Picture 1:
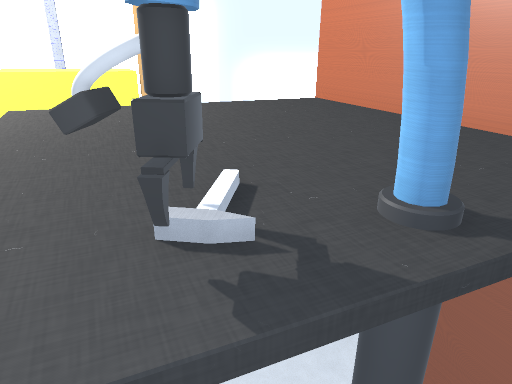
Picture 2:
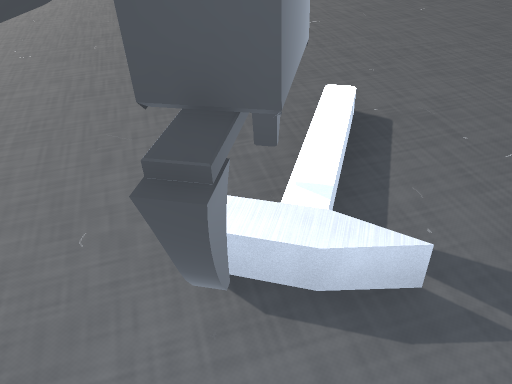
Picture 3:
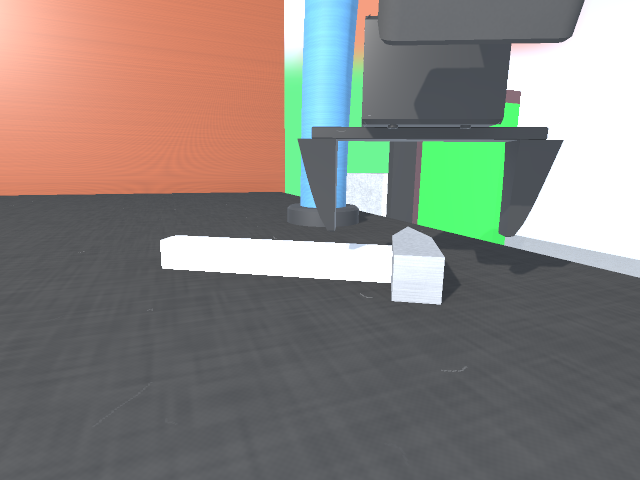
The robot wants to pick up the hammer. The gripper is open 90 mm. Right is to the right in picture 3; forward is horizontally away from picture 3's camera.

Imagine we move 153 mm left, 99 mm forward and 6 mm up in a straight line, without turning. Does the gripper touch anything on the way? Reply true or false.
false
